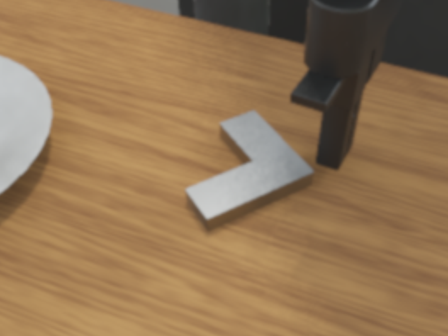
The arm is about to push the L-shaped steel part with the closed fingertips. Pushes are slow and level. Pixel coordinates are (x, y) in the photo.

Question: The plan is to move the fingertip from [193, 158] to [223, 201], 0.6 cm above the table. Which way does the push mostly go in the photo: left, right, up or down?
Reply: down

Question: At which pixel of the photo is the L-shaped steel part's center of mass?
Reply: [251, 169]

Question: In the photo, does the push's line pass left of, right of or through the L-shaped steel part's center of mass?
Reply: Left of it

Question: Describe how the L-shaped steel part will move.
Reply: It slides, and turns counterclockwise by about 30° (seen from above).
